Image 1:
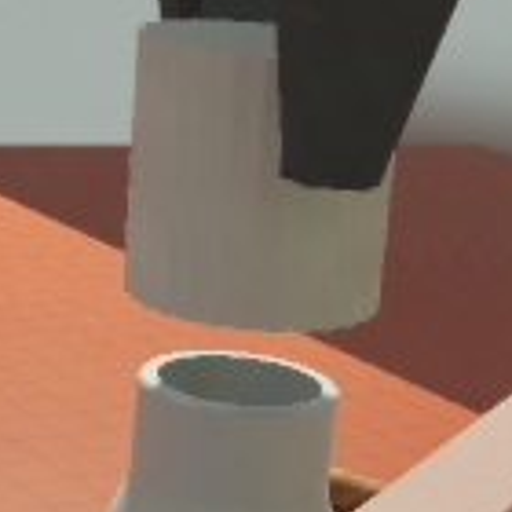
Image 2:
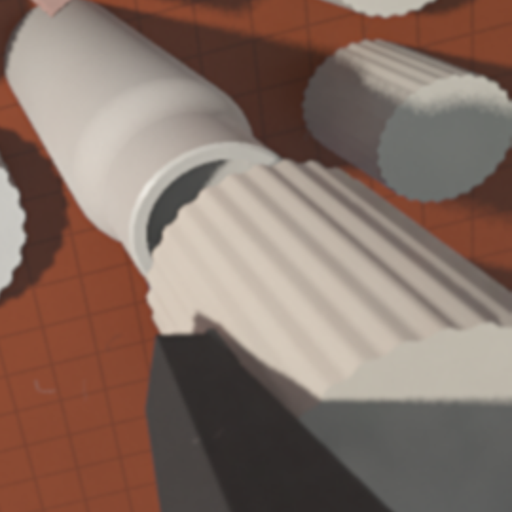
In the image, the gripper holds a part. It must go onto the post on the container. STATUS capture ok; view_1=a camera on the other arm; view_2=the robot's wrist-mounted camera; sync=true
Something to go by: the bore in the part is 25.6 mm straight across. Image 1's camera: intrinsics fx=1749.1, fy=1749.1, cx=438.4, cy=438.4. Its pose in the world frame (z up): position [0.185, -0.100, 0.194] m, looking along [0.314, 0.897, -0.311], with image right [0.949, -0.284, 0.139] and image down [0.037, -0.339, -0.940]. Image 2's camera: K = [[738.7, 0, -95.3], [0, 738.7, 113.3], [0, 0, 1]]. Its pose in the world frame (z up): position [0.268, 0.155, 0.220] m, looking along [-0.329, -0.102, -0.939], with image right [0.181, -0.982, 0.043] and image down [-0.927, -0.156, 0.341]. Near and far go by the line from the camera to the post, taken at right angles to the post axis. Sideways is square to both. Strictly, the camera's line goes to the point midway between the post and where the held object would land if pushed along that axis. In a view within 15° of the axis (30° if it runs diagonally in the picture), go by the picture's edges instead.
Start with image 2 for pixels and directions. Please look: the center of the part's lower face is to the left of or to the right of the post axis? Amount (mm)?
0.8 mm right

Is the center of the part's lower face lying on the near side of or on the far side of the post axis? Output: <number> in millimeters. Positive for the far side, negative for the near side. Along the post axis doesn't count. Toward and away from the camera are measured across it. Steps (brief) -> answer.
Image 2: leading end at (266, 269), post at (217, 225)
Image 1: leading end at (251, 294), post at (240, 379)
Let g be the gap along the axis, d the offset away from image 2's camera, and s the offset to the right in image 2
s ≈ 0.8 mm
In image 2 it looks 7.6 mm out along the axis: 0.61 g + 0.79 d = 7.6
In image 1 it looks 10.2 mm out along the axis: 0.96 g - 0.27 d - 0.12 s = 10.2
Solving: g = 11.0 mm, d = 1.1 mm
So: 1.1

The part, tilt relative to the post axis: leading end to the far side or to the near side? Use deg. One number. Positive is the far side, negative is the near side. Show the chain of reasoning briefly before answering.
If it were straight, the part would be seen about 42° from end-on
It's seen about 43° from end-on
Its tail end leans 43 - 42 = 1° to the far side, so its leading end points to the near side
So: -1
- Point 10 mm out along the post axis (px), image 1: (248, 300)
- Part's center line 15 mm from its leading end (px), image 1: (261, 170)
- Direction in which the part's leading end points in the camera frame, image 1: [-0.11, 0.94, 0.33]
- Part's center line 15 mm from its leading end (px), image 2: (338, 350)
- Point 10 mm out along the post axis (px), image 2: (252, 264)
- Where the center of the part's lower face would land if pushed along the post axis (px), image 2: (226, 226)
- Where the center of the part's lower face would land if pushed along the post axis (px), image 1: (242, 383)

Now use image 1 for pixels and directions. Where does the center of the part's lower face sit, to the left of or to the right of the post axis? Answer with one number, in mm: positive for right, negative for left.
0.3

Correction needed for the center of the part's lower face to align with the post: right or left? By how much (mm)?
0.3 mm left

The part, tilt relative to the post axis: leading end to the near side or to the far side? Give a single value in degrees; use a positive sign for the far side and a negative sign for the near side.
1

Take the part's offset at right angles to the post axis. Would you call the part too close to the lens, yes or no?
Yes

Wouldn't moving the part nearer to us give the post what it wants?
No
